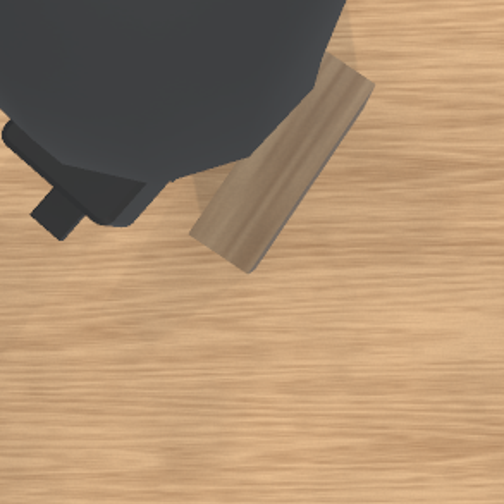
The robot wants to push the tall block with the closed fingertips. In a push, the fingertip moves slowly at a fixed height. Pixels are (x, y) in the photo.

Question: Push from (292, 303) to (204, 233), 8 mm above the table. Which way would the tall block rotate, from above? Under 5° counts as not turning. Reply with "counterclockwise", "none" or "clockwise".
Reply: clockwise
